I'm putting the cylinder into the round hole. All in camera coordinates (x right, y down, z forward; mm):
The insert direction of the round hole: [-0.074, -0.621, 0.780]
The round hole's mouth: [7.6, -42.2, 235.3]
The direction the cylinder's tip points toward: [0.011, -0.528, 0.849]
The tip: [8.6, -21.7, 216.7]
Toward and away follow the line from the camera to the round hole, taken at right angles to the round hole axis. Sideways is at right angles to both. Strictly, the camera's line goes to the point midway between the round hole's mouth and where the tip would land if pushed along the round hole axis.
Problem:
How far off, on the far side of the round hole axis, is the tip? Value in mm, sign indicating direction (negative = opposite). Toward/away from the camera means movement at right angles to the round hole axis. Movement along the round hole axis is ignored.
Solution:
4.2

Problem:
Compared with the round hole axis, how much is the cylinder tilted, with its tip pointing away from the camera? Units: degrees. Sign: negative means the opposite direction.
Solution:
7

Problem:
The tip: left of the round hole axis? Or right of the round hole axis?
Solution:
Left

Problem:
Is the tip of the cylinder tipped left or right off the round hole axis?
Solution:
Right
